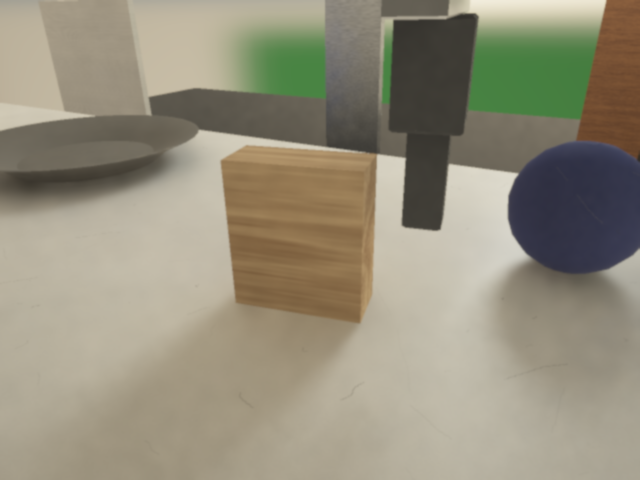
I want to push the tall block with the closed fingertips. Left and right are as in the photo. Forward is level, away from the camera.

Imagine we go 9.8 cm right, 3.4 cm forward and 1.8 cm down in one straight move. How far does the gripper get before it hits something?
About 5.2 cm
